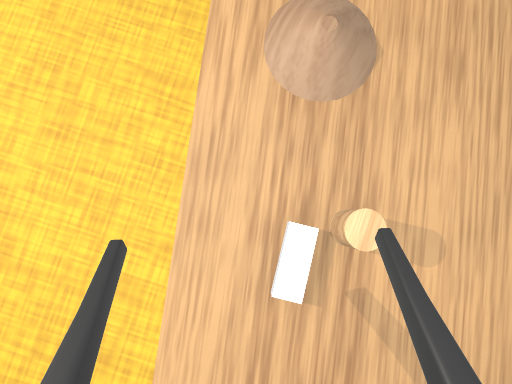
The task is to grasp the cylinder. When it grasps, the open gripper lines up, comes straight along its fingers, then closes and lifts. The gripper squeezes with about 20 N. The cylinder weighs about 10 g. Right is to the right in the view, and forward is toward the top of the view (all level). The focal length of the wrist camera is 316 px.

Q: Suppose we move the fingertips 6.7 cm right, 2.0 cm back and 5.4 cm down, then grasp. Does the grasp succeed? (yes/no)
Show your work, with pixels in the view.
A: Open fingertips: (276, 270) and (455, 262)
Their height above the table: 3.2 cm
Way in: clear.
Between the pads: nothing. They close 0.8 cm short of it.
Answer: no
